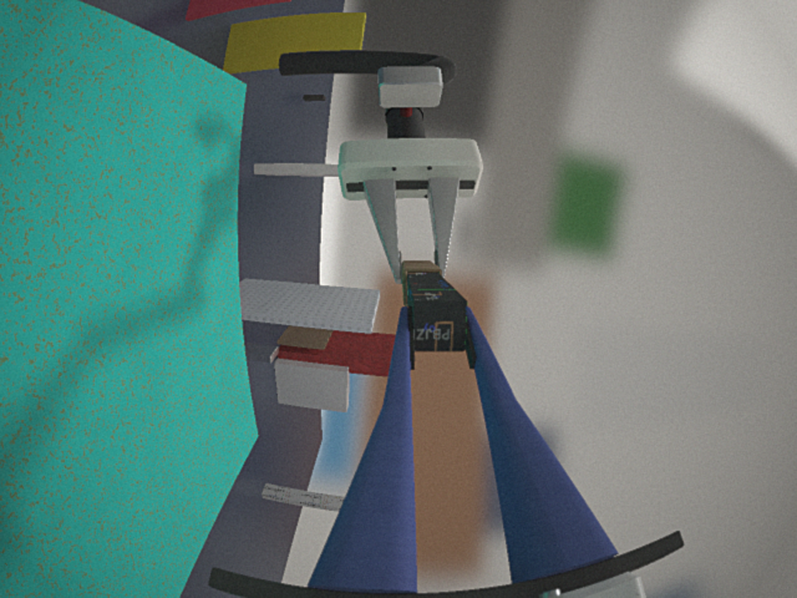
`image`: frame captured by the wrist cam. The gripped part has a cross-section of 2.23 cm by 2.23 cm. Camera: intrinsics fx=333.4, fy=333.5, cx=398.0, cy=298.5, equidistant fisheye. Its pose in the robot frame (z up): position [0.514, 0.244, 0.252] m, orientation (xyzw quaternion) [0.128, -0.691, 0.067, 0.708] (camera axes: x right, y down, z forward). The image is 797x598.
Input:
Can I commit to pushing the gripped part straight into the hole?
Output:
Yes. It's lined up and straight, so guide it straight in.

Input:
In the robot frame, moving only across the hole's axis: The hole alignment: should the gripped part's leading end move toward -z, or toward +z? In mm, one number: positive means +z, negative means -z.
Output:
0.0

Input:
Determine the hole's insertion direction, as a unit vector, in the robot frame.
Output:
[-0.89, -0.45, -0.01]

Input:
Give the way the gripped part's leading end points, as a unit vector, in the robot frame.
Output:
[-0.89, -0.45, -0.01]
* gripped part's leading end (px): (422, 288)
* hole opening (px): (422, 287)
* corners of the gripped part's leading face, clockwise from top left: (407, 272), (438, 272), (438, 303), (407, 303)
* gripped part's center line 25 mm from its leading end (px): (425, 294)
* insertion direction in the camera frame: [0.00, -0.19, 0.98]
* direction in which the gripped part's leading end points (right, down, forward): [0.00, -0.19, 0.98]

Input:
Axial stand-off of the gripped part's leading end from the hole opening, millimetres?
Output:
Hard to tell from nearly end-on: about 0 to 7 mm. A side view would help.
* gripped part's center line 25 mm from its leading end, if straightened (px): (425, 294)
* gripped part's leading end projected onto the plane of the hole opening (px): (422, 287)
